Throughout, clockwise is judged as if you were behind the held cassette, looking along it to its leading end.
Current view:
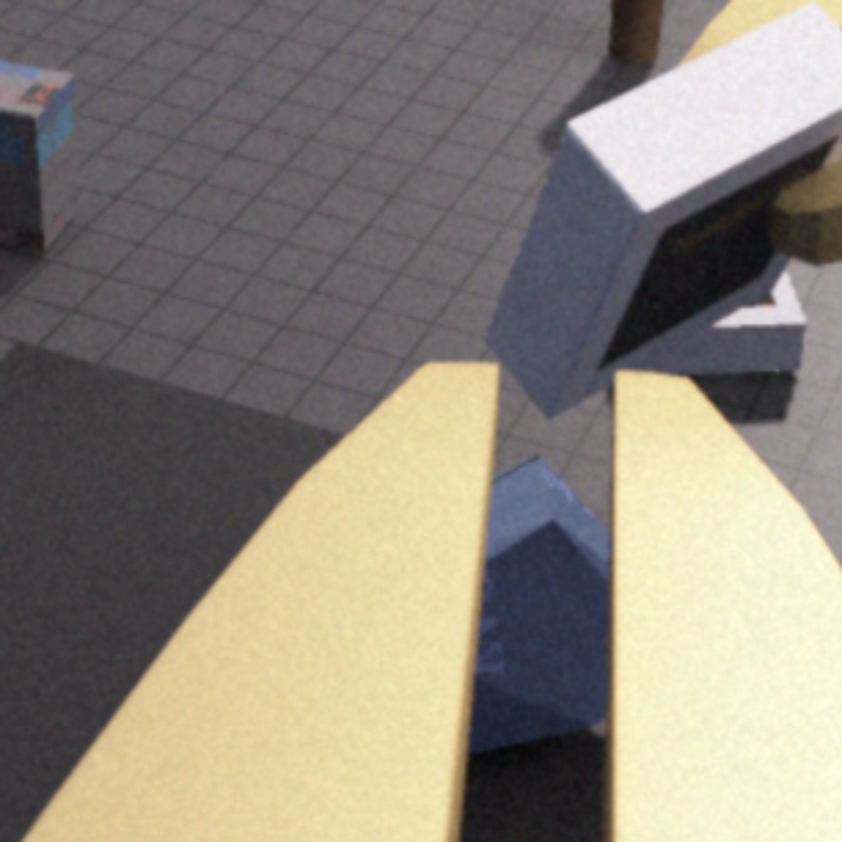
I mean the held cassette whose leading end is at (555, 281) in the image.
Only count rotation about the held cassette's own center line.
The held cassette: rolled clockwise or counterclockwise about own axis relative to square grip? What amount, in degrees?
counterclockwise, 22°

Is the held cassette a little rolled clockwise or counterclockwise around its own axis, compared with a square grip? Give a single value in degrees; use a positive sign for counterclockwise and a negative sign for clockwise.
+22
